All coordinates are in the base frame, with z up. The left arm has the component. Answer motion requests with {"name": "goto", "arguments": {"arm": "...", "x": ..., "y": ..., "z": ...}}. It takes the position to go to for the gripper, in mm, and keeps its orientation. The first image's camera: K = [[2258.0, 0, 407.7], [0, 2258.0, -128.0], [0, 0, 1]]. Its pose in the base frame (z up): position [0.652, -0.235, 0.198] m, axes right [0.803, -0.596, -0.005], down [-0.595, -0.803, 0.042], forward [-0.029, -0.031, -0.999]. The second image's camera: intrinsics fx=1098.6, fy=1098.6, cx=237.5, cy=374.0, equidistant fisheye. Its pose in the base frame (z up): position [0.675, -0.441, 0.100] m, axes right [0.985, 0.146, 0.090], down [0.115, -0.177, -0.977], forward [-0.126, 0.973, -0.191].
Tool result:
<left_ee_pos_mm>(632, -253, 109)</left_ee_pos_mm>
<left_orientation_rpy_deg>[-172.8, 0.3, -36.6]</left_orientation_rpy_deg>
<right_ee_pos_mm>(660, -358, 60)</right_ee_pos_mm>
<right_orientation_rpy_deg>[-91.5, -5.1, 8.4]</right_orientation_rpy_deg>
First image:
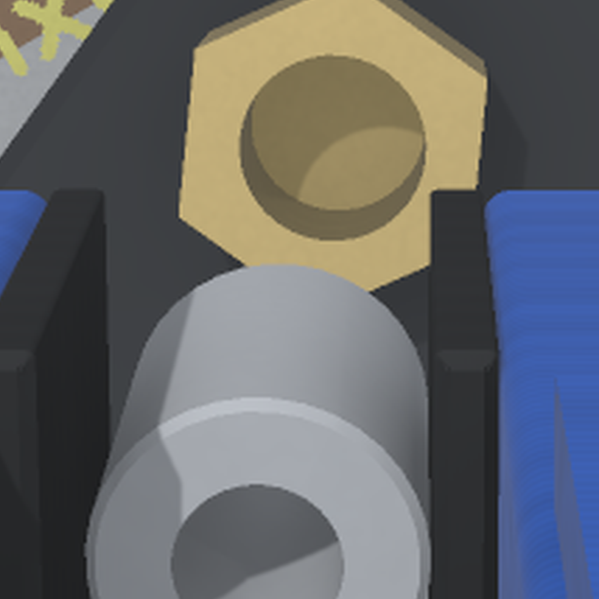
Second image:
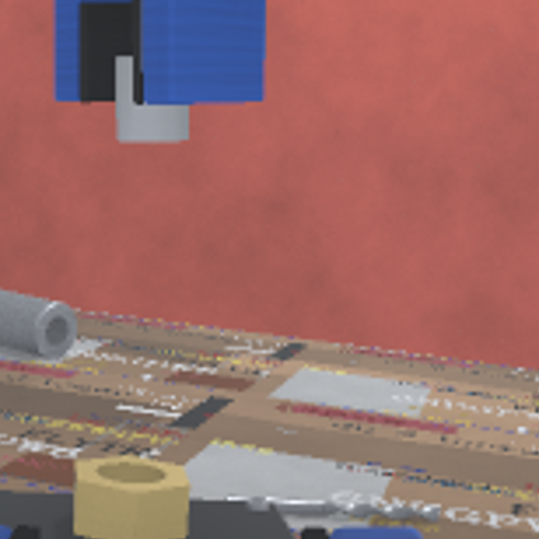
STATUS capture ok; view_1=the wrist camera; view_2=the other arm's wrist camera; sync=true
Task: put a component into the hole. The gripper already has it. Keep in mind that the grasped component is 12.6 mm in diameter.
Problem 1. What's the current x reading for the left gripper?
632 mm
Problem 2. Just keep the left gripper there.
{"name": "goto", "arguments": {"arm": "left", "x": 632, "y": -253, "z": 109}}
